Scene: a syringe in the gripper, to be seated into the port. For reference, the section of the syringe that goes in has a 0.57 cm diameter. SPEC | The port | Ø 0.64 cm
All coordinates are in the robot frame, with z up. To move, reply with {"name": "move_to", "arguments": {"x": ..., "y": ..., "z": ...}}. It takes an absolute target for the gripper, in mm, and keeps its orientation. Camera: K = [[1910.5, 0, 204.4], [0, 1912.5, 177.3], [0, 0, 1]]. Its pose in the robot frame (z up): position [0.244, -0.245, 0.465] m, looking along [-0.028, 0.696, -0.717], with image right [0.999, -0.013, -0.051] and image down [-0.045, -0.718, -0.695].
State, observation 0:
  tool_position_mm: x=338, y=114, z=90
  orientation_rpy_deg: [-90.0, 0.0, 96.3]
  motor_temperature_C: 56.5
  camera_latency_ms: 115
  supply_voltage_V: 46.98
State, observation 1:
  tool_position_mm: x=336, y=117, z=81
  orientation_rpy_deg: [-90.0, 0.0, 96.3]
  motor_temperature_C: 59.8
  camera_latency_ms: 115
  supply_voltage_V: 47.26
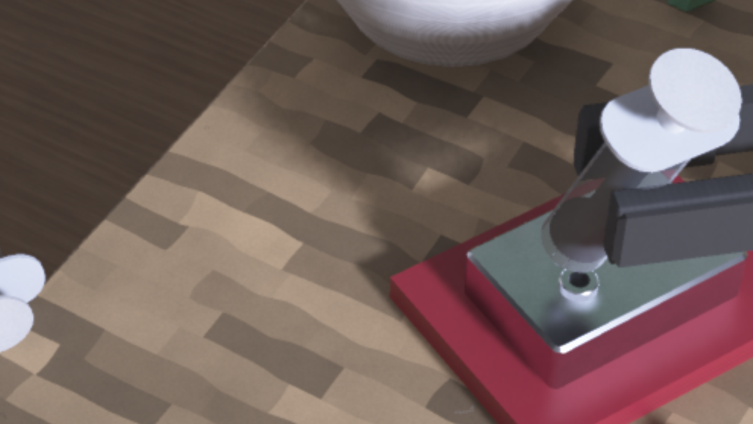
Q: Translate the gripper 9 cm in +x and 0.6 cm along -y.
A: {"name": "move_to", "arguments": {"x": 426, "y": 111, "z": 81}}
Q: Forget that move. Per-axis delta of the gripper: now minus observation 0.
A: x=-2, y=3, z=-9
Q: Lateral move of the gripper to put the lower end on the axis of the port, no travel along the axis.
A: {"name": "move_to", "arguments": {"x": 342, "y": 115, "z": 81}}
